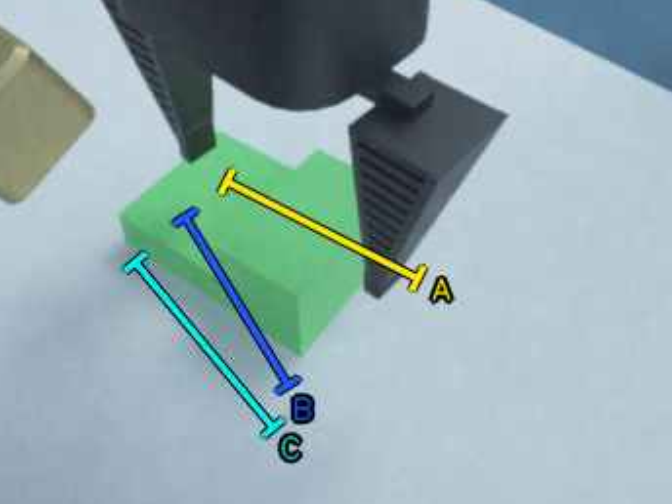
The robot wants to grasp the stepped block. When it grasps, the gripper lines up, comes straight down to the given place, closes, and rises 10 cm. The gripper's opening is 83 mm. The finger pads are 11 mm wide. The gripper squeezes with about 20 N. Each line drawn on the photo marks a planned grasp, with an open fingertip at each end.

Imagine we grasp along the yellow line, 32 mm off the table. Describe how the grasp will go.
It's held firmly, and lifts cleanly.
